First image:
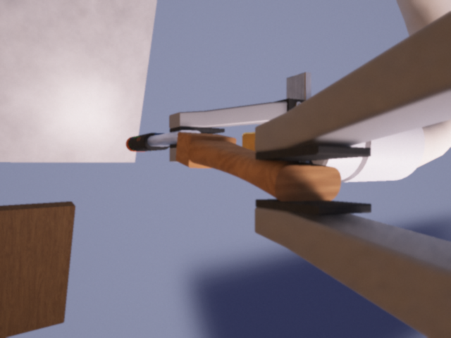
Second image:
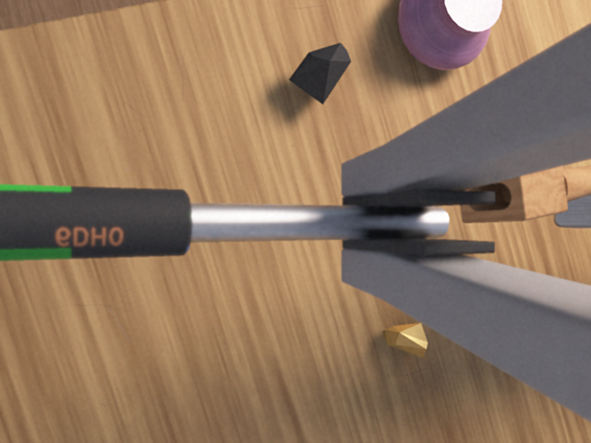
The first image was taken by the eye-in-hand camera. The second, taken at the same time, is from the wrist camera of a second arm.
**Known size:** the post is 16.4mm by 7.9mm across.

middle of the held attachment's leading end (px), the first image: (198, 147)
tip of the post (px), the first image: (190, 136)
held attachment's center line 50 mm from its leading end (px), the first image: (244, 162)
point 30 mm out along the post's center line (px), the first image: (211, 133)
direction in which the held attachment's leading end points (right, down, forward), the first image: [-0.44, -0.17, 0.88]
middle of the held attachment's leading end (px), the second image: (488, 197)
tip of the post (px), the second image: (426, 222)
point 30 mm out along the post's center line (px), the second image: (508, 222)
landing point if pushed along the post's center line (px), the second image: (406, 195)
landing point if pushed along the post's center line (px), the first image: (177, 149)
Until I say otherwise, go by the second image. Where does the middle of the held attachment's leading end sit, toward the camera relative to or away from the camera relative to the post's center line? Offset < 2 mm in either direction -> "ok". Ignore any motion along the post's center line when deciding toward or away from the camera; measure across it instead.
away
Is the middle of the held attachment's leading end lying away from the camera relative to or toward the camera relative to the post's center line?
away
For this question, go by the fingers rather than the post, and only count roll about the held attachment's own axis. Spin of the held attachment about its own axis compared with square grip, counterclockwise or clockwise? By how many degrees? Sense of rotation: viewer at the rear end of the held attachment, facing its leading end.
0°
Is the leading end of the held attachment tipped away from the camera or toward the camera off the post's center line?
toward
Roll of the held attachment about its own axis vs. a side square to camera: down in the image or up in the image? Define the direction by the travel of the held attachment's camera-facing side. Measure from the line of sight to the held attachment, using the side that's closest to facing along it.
down
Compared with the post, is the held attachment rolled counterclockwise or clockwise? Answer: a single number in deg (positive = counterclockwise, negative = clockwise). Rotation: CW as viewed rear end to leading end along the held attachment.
-1
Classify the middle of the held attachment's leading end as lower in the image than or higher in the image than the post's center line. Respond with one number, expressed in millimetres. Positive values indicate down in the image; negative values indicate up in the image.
-7
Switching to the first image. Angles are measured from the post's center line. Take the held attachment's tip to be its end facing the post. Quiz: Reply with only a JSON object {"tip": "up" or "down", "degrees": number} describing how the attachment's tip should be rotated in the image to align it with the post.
{"tip": "down", "degrees": 9}
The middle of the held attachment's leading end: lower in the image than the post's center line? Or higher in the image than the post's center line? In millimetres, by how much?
lower, 7 mm
